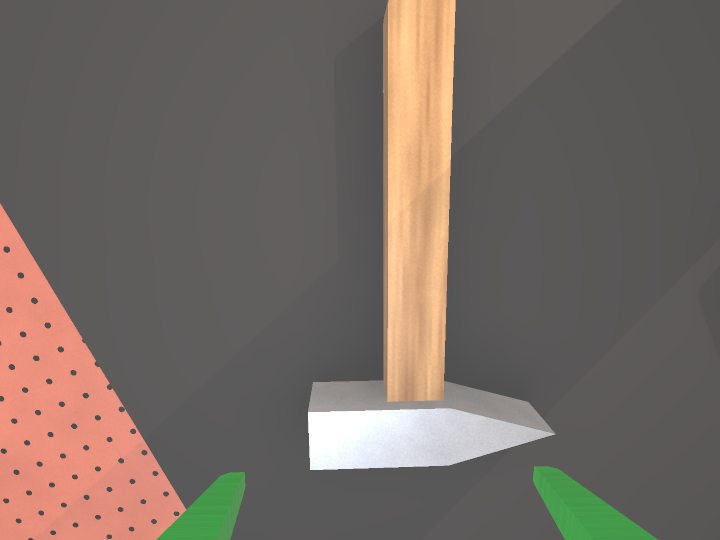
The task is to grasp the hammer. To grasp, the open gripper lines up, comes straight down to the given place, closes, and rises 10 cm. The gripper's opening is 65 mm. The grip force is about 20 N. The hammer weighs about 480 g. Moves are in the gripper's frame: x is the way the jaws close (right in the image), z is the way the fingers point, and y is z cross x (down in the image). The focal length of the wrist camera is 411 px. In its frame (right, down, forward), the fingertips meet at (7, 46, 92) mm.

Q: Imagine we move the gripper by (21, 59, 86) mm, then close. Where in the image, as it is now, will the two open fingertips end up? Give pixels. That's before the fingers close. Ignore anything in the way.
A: (343, 462) and (484, 459)

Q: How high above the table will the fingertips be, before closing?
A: 11 mm

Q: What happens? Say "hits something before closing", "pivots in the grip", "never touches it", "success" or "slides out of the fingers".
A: never touches it

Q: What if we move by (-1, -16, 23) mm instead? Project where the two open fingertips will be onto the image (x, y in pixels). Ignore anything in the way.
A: (259, 369) and (497, 366)

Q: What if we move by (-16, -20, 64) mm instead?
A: (239, 309) and (417, 308)
